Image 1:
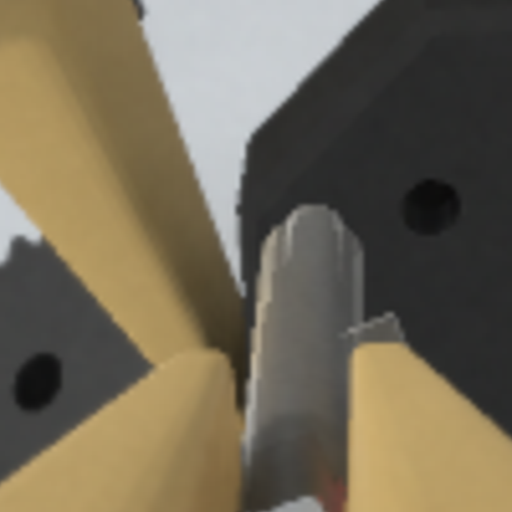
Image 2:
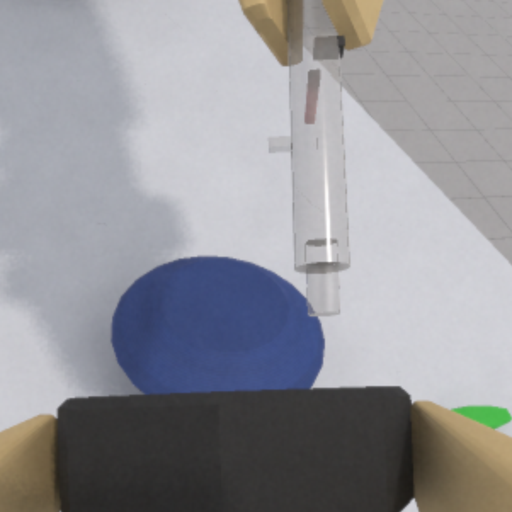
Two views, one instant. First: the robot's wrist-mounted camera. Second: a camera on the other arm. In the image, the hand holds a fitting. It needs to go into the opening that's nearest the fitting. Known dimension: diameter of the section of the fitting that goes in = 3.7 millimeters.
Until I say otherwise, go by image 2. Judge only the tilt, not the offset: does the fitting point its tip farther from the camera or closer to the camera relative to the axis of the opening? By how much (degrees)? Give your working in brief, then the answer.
Tip at (324, 314)
30 mm back along its center line: (314, 57)
If it were straight, that would be at (314, 57)
The difference has a component of 0.0 px farther from the camera
At about 4.85 px/mm, that's 0.0 / 4.85 = 0.0 mm
Its tail end leans asin(0.0 / 30) = 0° that way
Answer: 0°
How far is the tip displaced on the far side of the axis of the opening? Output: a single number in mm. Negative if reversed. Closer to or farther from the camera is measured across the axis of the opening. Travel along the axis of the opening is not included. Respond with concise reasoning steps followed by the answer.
Image 2: tip at (324, 314), opening at (270, 390)
Image 1: tip at (314, 228), opening at (431, 208)
Let g be the gap along the axis, d the offset away from image 2's camera, and s the offset to the right in image 2
s ≈ 6.7 mm
In image 2 it looks 8.5 mm out along the axis: 1.0 g - 0.01 d = 8.5
In image 1 it looks 0.6 mm out along the axis: 0.38 g + 0.89 d + 0.25 s = 0.6
Solving: g = 8.5 mm, d = -4.8 mm
Answer: -4.8
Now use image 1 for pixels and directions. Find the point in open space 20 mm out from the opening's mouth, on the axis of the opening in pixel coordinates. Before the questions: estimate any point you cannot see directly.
(444, 332)
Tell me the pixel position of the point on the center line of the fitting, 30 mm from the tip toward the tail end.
(301, 456)
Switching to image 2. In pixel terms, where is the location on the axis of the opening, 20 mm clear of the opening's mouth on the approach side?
(264, 229)
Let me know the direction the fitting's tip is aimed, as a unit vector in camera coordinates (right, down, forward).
[0.04, 1.00, -0.02]
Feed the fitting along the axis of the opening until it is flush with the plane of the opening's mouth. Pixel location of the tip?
(326, 387)
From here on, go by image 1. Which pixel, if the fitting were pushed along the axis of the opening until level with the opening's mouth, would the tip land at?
(317, 182)
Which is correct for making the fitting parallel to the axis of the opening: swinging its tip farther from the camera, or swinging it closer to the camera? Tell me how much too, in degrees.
0°
